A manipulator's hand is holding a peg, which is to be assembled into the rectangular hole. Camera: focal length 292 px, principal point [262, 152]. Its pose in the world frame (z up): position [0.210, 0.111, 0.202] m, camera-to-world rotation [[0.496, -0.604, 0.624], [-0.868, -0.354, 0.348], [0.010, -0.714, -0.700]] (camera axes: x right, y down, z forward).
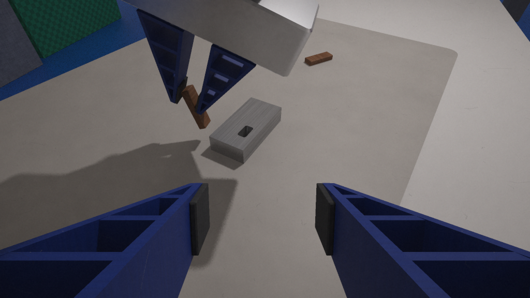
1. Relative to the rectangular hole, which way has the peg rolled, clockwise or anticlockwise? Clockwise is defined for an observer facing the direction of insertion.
Anticlockwise
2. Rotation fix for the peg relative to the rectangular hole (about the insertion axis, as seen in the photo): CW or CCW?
CW
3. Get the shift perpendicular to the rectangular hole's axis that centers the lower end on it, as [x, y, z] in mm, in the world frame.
[13.6, -37.8, 0.0]
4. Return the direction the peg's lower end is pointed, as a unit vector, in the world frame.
[0.02, -0.37, -0.93]
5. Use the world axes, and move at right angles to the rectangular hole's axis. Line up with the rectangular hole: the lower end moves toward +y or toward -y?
-y
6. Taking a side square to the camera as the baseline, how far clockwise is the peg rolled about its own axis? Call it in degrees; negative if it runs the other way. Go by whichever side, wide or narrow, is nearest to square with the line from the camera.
+35.9
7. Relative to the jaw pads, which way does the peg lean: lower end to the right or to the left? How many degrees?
Right, 41.5°
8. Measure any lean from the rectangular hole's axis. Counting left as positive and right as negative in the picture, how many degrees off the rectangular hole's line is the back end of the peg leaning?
17.5°
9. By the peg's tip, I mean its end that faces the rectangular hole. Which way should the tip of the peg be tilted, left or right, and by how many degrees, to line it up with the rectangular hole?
Left, 17.5 degrees
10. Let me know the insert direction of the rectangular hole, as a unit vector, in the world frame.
[0.00, 0.00, -1.00]
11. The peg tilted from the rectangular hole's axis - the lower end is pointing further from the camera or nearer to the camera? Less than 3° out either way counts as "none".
Nearer
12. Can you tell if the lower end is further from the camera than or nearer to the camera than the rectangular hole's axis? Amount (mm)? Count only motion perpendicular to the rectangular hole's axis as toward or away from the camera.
Further, 13 mm
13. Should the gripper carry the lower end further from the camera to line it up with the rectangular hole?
No
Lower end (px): [205, 125]
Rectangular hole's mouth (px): [245, 131]
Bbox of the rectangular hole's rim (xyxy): [236, 125, 254, 137]
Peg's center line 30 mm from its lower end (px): [191, 98]
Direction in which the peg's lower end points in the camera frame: [0.32, 0.78, 0.53]
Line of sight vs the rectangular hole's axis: 49.8°
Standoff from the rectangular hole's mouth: 2 mm
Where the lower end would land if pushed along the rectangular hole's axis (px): [205, 126]
